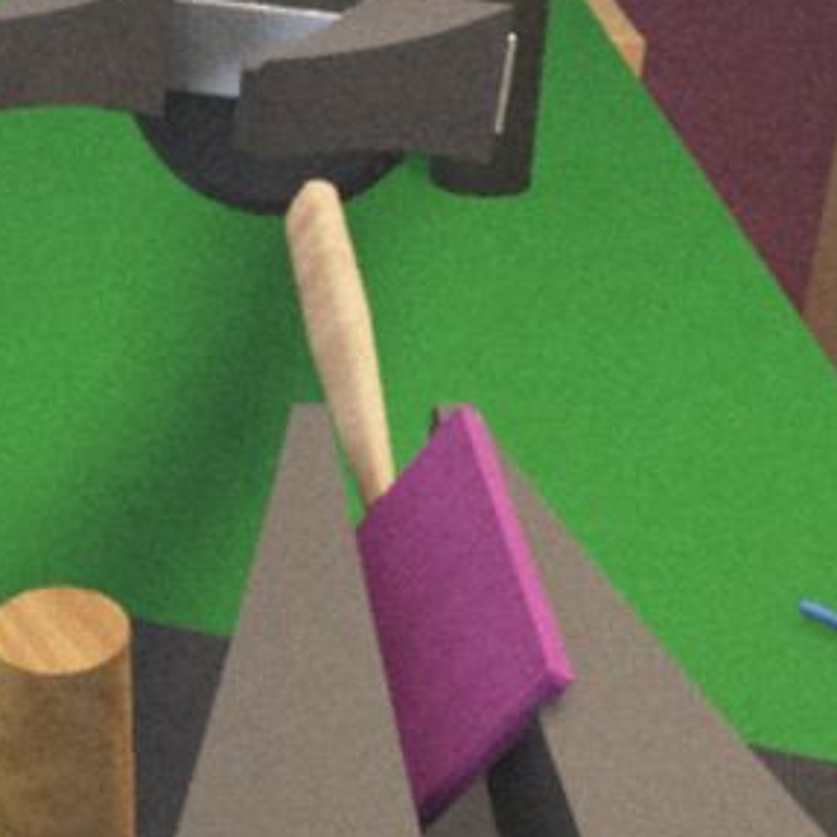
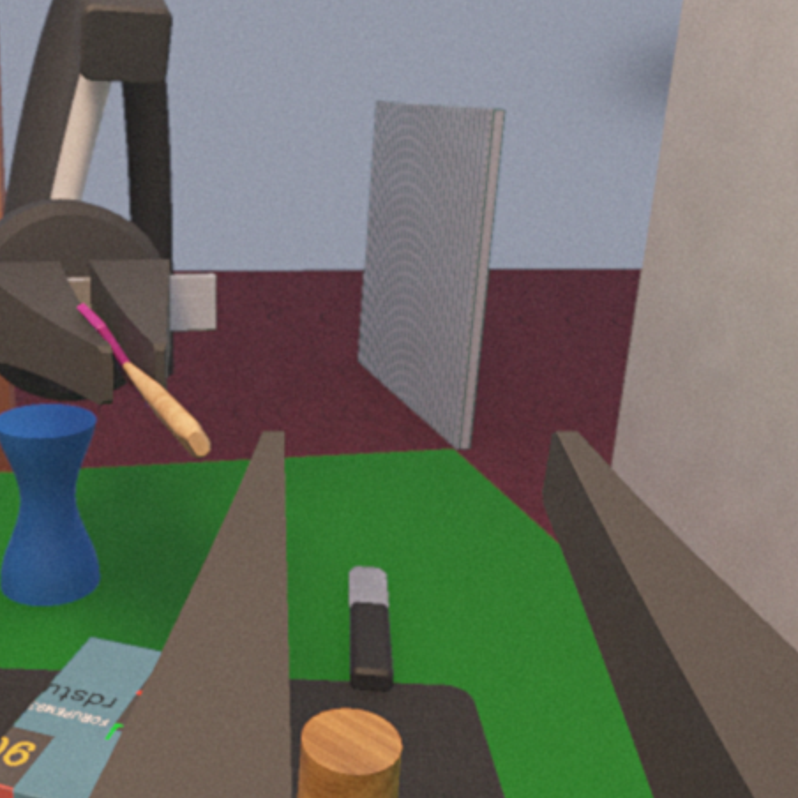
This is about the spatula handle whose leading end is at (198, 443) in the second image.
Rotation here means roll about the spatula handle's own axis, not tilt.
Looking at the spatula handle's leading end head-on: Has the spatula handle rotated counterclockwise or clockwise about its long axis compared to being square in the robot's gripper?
counterclockwise
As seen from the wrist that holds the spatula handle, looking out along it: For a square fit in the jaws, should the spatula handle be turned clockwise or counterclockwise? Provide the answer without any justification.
counterclockwise
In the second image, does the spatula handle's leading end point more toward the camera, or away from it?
toward
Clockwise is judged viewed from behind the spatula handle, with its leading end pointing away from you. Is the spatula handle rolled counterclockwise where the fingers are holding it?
no
